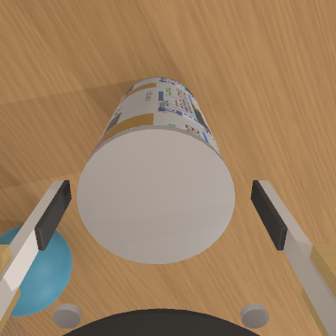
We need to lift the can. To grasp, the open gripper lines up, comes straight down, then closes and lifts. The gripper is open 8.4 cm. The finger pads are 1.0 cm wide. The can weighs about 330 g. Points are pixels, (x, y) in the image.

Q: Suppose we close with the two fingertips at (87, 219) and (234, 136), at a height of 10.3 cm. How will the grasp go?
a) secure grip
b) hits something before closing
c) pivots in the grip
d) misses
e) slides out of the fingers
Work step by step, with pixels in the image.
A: Way in: clear.
The fingers overlap it by 1.9 cm from their tips.
Width at the pads: 6.5 cm
Once gripped, the pads press on it head-on.
Weight: about 330 g
Center of mass: (157, 147), 0.1 cm horizontally from the middle of where it's gripped
The pads can hold that.
Answer: a
